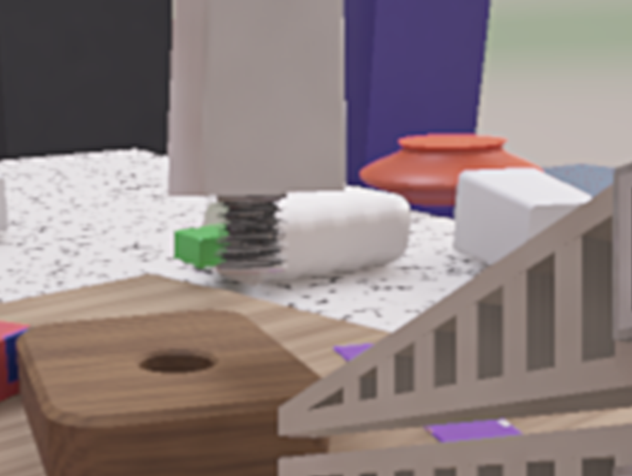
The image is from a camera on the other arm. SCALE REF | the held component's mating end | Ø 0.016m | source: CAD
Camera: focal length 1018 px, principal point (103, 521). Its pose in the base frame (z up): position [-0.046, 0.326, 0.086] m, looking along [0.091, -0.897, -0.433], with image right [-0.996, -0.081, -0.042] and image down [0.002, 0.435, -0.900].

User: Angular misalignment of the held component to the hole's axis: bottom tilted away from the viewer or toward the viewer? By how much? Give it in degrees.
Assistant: 8 deg toward
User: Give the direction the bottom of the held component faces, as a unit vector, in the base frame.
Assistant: [0.00, 0.13, -0.99]
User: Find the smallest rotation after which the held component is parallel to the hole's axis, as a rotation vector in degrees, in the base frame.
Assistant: [-8, 0, 0]
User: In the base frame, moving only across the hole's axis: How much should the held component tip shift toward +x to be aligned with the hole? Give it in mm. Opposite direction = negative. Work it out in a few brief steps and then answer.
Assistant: Move to the right ≈ -16.3 mm, along [-1.00, 0.02, 0.00]
Move away from the viewer ≈ 2.0 mm, along [-0.02, -1.00, 0.00]
x: -16.3 × -1.0 + 2.0 × -0.02 = 16.3 mm
=> 16.3
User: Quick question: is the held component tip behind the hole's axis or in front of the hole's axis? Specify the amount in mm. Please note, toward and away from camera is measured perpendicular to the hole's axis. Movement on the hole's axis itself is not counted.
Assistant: 2.0 mm in front
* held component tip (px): (250, 271)
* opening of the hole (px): (176, 360)
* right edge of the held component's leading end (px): (284, 270)
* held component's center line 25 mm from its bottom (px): (252, 147)
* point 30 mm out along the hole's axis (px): (174, 225)
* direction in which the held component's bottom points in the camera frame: [0.03, 0.95, 0.31]
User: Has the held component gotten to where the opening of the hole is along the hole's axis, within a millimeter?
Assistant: no
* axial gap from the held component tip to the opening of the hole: 20.4 mm
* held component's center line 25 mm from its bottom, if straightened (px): (253, 148)
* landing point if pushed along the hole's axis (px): (248, 362)
